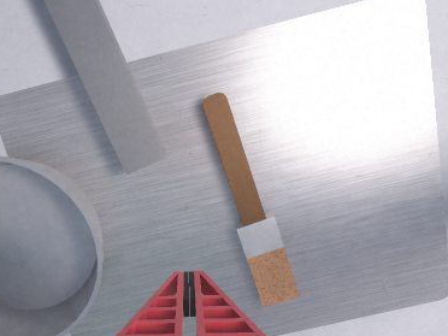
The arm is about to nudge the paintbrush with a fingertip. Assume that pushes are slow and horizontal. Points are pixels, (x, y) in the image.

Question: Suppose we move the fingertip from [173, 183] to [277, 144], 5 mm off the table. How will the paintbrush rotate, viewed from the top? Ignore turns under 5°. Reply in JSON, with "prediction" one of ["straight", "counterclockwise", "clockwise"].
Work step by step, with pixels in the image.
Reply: In the image, it goes mostly right.
The center of mass is at [252, 214].
The push's line passes above the center of mass.
Pushing right, above the center of mass, turns it clockwise.
Answer: {"prediction": "clockwise"}
